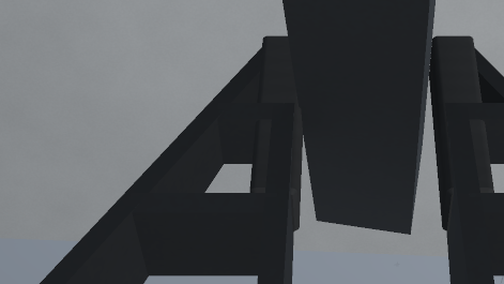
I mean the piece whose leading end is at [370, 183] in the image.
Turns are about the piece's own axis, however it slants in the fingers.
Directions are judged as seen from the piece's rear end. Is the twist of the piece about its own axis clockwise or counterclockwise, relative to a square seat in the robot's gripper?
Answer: Clockwise

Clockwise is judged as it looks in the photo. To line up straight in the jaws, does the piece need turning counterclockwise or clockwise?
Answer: Counterclockwise

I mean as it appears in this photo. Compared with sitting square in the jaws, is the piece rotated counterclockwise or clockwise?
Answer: Clockwise
